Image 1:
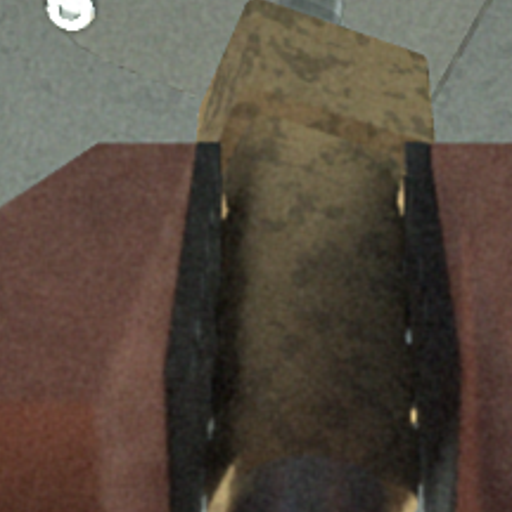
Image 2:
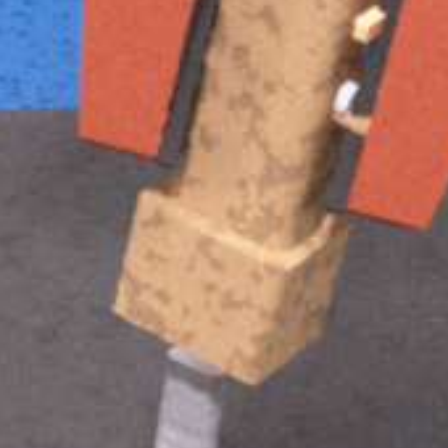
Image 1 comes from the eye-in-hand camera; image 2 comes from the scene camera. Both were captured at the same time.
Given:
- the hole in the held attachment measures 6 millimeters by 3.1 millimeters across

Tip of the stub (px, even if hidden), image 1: (302, 50)
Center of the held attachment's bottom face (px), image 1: (312, 84)
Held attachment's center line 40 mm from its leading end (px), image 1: (311, 468)
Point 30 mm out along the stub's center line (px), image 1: (261, 286)
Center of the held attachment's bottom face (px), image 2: (217, 323)
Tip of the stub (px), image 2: (198, 360)
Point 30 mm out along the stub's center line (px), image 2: (245, 49)
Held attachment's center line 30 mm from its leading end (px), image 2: (293, 19)
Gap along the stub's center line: 4.3 mm
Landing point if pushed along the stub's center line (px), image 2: (210, 365)
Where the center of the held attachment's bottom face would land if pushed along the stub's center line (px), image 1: (316, 56)
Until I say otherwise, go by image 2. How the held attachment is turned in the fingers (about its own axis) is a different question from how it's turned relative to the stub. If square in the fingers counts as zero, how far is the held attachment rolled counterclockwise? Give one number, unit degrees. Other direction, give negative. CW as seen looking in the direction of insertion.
-22
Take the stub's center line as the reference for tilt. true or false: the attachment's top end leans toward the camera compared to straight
true
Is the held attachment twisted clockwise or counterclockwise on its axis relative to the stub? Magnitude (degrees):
Counterclockwise, 1 degree
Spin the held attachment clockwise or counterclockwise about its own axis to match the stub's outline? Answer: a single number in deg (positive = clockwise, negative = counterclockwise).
1
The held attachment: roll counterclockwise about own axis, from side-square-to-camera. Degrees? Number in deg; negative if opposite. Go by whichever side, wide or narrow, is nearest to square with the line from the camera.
-24
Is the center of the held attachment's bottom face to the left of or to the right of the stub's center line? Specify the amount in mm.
Right, 1.1 mm
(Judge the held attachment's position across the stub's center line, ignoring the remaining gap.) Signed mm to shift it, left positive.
1.1 mm
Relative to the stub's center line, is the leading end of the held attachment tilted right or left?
Left
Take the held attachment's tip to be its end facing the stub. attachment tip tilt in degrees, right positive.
-5
